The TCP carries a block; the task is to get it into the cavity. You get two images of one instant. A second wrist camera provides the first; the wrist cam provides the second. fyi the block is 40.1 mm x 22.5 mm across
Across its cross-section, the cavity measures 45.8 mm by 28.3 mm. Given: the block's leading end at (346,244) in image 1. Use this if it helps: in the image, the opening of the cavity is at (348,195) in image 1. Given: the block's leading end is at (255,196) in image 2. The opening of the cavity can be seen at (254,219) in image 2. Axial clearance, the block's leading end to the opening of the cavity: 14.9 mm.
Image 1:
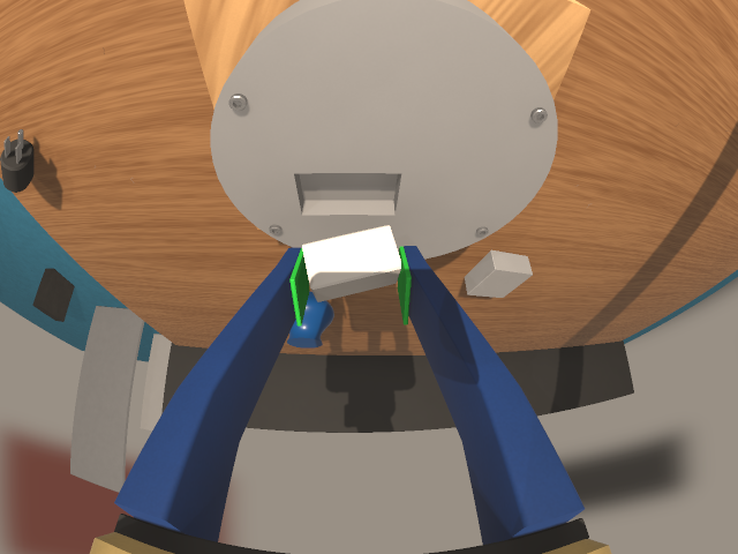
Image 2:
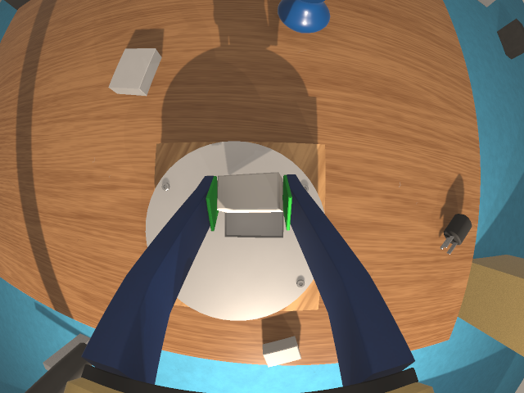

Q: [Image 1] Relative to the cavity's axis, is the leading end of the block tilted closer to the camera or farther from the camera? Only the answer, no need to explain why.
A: closer
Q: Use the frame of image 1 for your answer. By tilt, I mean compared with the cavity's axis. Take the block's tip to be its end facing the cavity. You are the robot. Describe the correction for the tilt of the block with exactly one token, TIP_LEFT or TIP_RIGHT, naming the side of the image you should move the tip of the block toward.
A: TIP_RIGHT
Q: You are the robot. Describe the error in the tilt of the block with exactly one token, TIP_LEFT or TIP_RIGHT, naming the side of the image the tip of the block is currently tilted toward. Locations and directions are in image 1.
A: TIP_LEFT
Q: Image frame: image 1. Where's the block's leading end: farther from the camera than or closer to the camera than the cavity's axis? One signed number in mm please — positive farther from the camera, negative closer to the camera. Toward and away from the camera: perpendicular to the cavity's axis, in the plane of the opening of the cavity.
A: 17.7
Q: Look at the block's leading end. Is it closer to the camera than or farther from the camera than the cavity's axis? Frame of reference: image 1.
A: farther
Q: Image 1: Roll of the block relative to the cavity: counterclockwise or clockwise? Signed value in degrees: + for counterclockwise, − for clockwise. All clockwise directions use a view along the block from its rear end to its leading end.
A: 2
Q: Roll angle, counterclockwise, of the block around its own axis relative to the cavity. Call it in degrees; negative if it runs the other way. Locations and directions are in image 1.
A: 2
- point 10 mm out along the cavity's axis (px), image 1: (347,212)
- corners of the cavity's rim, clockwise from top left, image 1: (293,173), (401,173), (395,215), (302,215)
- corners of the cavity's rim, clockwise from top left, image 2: (224,200), (284,201), (283,237), (224,236)
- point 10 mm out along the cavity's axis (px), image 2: (253,221)
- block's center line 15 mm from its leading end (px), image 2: (249,193)
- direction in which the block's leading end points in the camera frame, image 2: [0.22, 0.16, 0.96]
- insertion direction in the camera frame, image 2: [-0.01, 0.00, 1.00]
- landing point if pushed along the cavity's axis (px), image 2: (255,196)
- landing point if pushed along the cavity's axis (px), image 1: (347,219)
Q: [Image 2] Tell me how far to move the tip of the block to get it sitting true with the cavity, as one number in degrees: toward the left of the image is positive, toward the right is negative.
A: 14°
